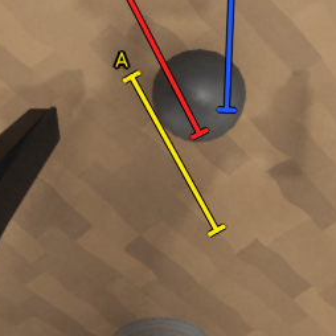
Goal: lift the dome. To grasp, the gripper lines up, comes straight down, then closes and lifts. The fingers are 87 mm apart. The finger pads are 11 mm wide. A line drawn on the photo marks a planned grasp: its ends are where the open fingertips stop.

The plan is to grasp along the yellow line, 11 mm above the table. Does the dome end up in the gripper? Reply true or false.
false
